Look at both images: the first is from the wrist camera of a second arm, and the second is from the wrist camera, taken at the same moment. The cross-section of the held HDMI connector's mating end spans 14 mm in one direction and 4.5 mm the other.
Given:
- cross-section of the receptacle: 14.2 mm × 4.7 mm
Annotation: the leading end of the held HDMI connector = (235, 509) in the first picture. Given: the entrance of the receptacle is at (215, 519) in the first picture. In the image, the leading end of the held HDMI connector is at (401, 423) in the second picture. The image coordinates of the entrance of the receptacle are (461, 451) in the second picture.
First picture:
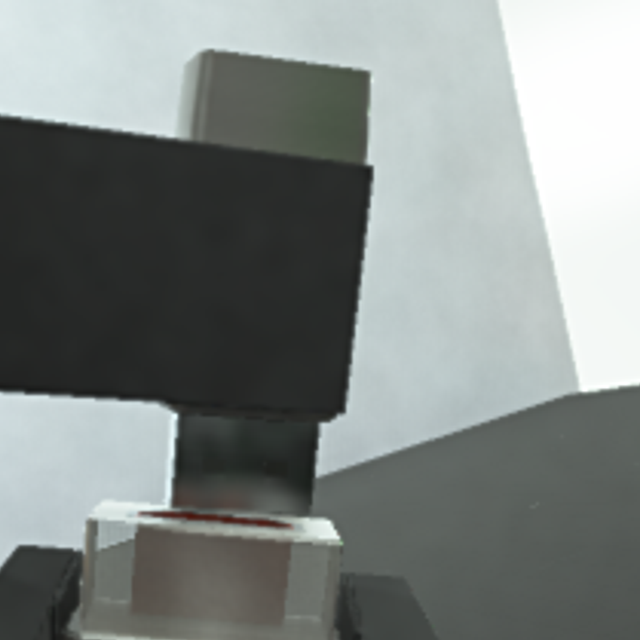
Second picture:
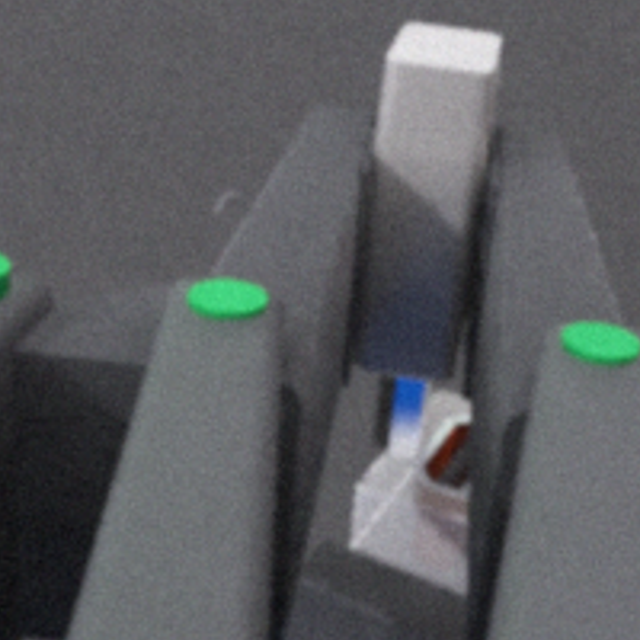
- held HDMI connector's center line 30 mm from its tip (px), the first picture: (266, 175)
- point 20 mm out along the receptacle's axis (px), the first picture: (235, 290)
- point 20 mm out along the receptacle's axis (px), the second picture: (488, 265)
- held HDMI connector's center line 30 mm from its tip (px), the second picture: (435, 139)
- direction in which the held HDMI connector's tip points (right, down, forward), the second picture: [-0.10, 0.91, 0.41]
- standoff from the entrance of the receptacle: 0 mm
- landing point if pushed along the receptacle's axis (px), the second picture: (401, 424)
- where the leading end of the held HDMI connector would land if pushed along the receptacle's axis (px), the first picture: (234, 510)

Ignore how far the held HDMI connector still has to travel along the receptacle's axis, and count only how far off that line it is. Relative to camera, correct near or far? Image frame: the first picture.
Near

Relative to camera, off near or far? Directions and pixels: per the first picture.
Far

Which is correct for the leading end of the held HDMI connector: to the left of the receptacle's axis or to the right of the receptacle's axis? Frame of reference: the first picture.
right

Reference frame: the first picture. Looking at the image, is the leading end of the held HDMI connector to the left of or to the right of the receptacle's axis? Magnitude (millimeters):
right, 2 mm

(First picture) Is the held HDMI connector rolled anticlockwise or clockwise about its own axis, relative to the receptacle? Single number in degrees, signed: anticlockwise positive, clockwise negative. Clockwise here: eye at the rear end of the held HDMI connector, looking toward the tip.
14
